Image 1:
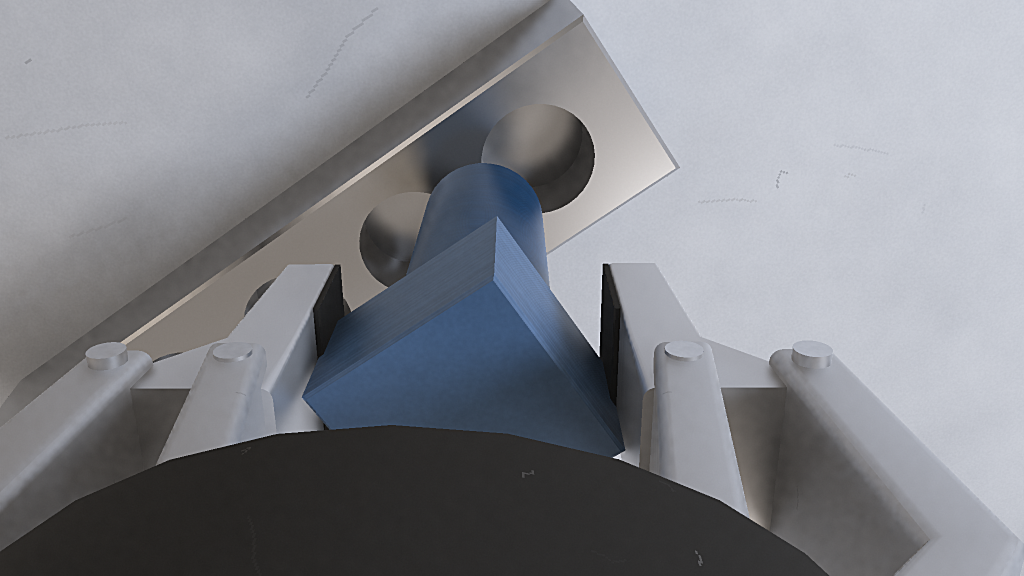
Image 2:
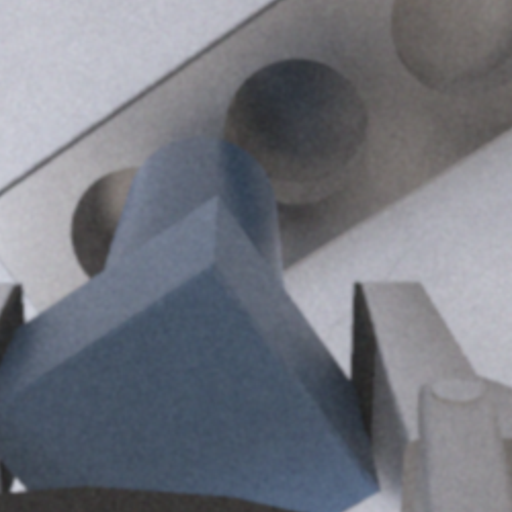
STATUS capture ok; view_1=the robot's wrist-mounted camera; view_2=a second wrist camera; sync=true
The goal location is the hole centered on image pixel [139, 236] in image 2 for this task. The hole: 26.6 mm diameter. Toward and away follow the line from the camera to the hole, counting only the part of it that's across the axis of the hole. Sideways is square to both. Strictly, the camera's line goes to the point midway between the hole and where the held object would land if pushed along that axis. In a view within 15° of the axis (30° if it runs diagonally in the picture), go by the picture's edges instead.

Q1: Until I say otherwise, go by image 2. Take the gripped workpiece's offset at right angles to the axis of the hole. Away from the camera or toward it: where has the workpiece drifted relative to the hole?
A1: Toward it
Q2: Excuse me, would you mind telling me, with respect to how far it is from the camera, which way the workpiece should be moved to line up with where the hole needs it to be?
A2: Farther from the camera
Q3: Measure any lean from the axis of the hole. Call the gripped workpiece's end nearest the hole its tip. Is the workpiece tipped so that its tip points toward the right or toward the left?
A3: Its tip points toward the left.
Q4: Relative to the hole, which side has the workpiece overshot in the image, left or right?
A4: Right
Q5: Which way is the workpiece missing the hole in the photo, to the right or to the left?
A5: It's missing it to the right.
